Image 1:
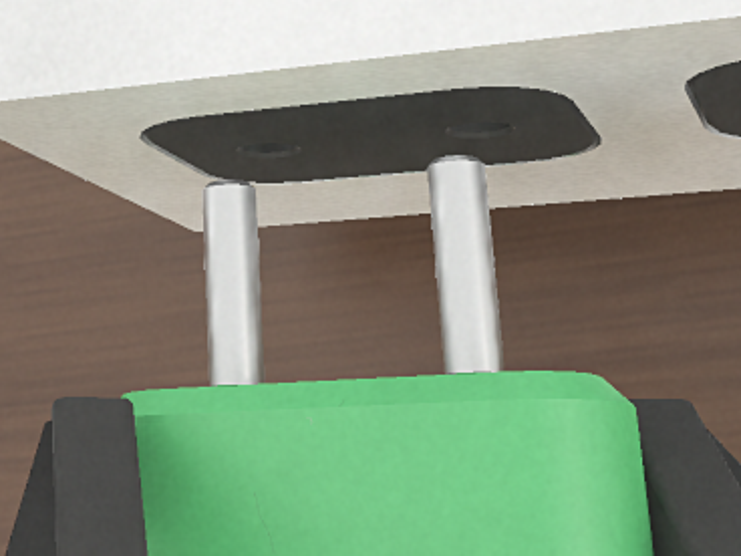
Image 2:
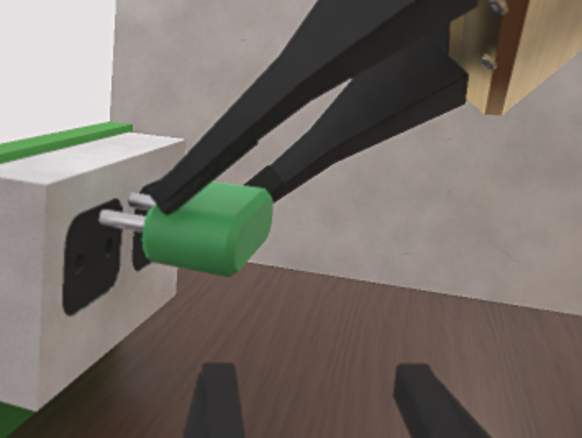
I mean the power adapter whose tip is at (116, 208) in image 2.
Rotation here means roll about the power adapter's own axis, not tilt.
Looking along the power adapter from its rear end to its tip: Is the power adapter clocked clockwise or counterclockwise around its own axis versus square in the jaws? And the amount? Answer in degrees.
counterclockwise, 29°
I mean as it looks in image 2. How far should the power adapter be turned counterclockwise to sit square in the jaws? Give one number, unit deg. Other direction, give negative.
-29
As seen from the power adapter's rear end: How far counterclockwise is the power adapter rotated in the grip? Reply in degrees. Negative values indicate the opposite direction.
29
